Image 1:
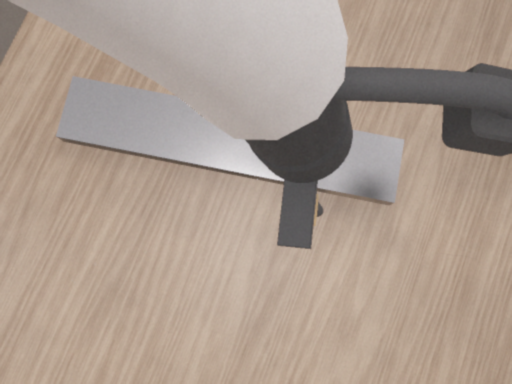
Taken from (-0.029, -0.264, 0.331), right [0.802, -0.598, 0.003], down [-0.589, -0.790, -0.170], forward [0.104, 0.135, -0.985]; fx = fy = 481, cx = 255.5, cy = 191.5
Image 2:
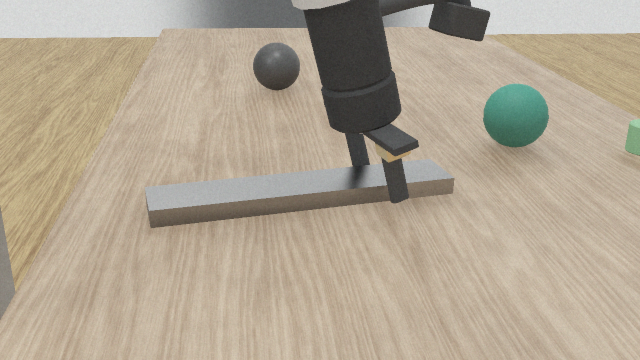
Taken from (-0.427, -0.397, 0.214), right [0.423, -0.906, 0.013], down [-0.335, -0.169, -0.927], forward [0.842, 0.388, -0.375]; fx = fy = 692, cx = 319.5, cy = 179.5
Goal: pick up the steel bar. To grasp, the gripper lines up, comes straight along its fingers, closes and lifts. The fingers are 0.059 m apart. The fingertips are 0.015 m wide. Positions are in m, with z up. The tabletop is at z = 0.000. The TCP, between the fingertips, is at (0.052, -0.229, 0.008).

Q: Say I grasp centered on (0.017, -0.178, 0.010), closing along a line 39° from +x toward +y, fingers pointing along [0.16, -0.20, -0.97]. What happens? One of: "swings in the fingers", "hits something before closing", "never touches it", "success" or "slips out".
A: success
